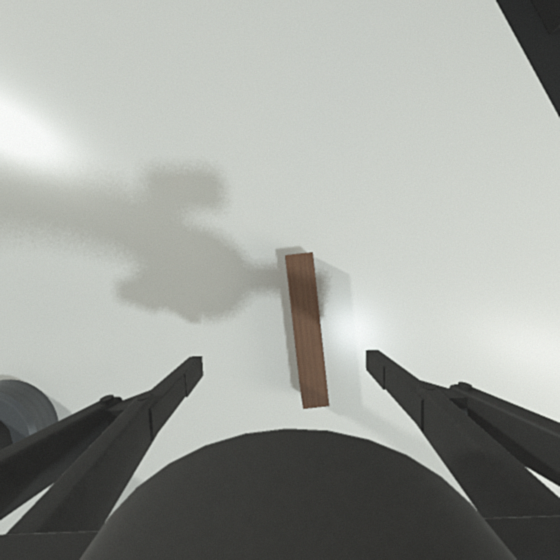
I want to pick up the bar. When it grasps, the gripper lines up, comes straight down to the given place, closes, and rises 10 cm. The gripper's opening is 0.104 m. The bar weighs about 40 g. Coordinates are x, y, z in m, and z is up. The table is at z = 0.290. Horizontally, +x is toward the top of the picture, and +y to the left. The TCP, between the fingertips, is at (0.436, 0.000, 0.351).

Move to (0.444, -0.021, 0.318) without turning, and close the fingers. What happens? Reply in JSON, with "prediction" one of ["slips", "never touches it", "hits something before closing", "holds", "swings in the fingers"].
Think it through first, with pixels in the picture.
Open fingertips: (243, 336) and (373, 331)
Their height above the table: 0.028 m
Way in: clear.
Between the pads: nothing. They close 0.005 m short of it.
Answer: {"prediction": "never touches it"}

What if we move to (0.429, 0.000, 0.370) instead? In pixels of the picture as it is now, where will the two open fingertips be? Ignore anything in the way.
(190, 393) and (378, 386)

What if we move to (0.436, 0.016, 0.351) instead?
(178, 365) and (340, 359)

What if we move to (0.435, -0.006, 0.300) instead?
(230, 339) and (347, 335)

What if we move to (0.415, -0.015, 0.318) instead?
(237, 371) and (366, 366)
